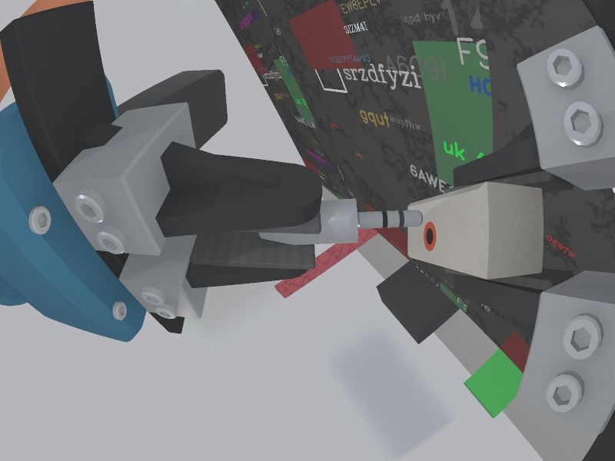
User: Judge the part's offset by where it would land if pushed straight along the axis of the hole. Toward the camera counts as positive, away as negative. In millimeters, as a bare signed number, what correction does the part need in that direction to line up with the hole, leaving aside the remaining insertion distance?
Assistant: -3.9

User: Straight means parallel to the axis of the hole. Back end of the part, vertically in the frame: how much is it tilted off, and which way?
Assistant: 2°, down

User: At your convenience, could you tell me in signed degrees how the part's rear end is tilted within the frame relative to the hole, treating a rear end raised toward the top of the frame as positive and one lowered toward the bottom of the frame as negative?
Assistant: -2°

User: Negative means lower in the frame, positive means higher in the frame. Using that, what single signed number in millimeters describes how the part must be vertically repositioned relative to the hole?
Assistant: -4.0 mm

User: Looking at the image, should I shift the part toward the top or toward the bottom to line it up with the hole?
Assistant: Shift it toward the bottom of the image.

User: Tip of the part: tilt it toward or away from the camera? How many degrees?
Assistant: Away, 7°
